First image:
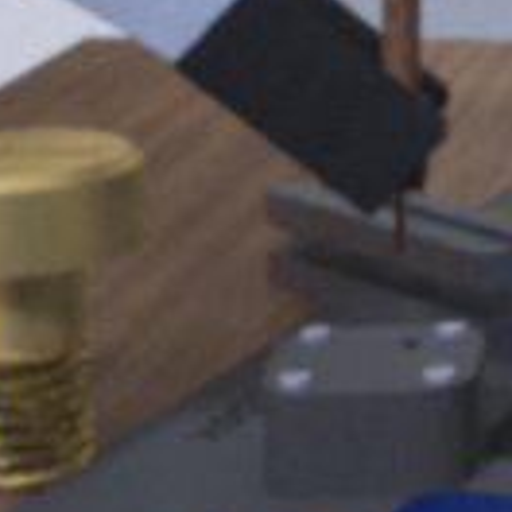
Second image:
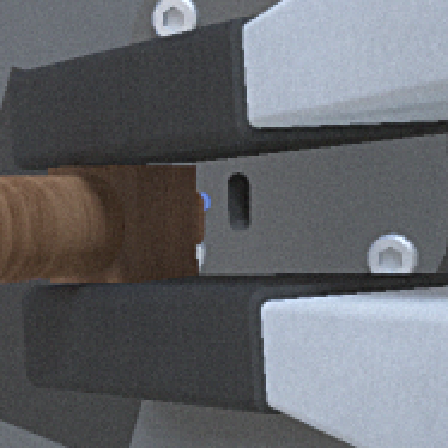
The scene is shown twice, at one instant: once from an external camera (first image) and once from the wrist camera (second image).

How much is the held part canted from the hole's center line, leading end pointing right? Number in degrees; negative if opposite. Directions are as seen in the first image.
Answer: -1
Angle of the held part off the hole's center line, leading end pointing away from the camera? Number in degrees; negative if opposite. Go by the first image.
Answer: 4
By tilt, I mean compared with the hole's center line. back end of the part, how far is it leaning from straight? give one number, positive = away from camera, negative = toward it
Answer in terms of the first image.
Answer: -4°
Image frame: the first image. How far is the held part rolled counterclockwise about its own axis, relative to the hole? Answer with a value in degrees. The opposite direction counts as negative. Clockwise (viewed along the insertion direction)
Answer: 1
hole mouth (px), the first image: [411, 344]
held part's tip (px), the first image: [400, 246]
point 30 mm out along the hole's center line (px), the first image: [408, 169]
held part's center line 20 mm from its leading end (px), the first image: [401, 130]
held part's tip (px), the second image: [198, 218]
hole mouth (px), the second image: [239, 202]
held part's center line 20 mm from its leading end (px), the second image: [116, 223]
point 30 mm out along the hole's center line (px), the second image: [135, 232]
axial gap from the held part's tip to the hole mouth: 16.9 mm
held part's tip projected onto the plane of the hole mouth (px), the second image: [252, 202]
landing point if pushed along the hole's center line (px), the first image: [402, 344]
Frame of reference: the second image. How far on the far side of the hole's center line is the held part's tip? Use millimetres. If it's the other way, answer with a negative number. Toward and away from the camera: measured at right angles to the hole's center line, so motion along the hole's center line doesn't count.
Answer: -1.3
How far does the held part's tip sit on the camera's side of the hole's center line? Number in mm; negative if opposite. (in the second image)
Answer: 1.3
